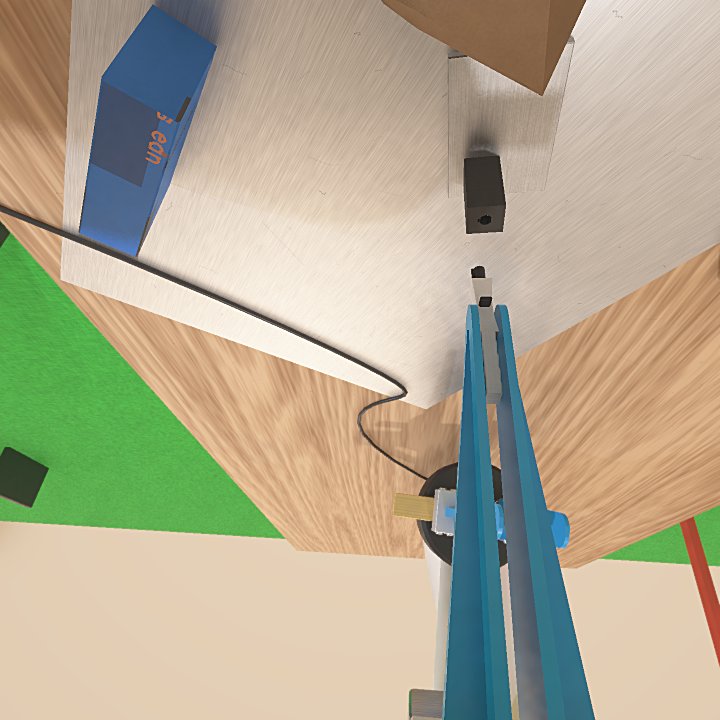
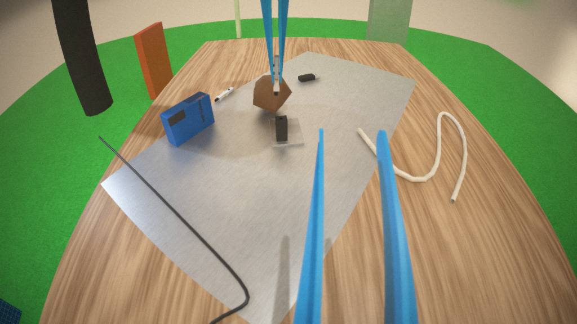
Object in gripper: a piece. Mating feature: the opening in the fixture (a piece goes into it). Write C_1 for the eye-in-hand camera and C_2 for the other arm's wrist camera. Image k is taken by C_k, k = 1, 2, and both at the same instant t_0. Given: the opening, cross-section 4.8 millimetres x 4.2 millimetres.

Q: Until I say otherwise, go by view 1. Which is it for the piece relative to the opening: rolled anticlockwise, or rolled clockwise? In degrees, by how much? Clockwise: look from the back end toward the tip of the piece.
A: 4 deg clockwise
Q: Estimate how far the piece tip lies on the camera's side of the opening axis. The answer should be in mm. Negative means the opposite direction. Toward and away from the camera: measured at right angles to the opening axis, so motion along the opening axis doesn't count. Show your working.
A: View 1: tip at (478, 269), opening at (485, 220)
View 2: tip at (276, 95), opening at (281, 118)
Let g be the gap along the axis, d the offset away from view 1's camera, and s the offset to the right in view 1
s ≈ -3.6 mm
In view 1 it looks 14.8 mm out along the axis: 0.66 g + 0.75 d + 0.01 s = 14.8
In view 2 it looks 25.9 mm out along the axis: 0.84 g - 0.54 d + 0.11 s = 25.9
Solving: g = 28.1 mm, d = -5.0 mm
Answer: +5.0
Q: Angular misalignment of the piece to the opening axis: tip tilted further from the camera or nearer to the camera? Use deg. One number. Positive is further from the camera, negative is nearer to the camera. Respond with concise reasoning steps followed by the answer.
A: If it were straight, the piece would be seen about 47° from end-on
It's seen about 50° from end-on
Its back end leans 50 - 47 = 3° further from the camera, so its tip points nearer to the camera
Answer: -3
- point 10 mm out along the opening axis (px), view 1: (487, 239)
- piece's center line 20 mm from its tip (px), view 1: (484, 320)
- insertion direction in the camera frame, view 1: [0.07, -0.85, 0.52]
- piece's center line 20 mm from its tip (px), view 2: (276, 78)
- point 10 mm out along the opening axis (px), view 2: (281, 111)
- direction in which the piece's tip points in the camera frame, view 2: [-0.03, 0.70, 0.71]
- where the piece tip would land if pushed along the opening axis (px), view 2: (277, 116)
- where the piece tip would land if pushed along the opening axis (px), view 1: (474, 210)
